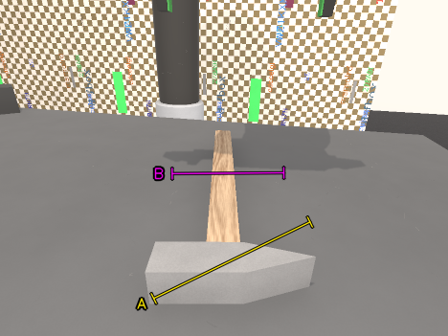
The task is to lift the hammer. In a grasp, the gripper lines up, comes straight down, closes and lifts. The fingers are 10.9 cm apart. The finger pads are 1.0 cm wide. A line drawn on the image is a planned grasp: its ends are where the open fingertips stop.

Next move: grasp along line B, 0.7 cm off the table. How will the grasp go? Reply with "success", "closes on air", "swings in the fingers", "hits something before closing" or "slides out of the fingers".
swings in the fingers
